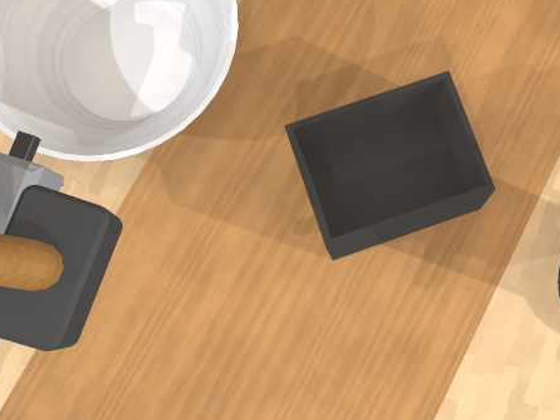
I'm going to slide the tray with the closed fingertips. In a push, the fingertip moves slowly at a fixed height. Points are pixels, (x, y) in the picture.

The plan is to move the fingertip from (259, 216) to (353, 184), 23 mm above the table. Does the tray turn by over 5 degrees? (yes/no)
no
